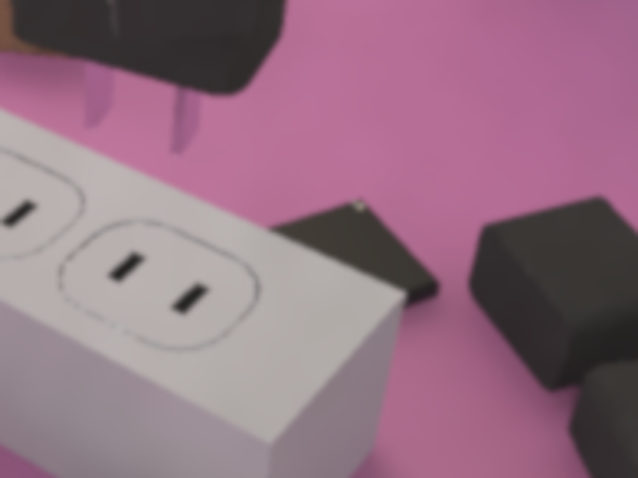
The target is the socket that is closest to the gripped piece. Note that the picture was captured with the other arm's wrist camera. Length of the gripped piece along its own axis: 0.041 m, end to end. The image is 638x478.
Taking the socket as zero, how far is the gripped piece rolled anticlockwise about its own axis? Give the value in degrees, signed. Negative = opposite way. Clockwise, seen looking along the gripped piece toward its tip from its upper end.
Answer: 13
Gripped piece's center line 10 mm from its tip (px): (144, 68)
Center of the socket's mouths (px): (158, 282)

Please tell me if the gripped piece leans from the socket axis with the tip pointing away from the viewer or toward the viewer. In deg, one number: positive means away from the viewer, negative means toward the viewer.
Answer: 0
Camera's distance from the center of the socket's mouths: 22.1 cm

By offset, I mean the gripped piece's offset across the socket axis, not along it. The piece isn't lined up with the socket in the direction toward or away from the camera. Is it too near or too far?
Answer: Too near
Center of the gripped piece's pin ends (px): (141, 131)

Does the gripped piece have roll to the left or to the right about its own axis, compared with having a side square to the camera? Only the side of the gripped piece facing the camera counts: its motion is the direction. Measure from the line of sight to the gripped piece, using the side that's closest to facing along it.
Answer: Left
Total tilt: 2 degrees
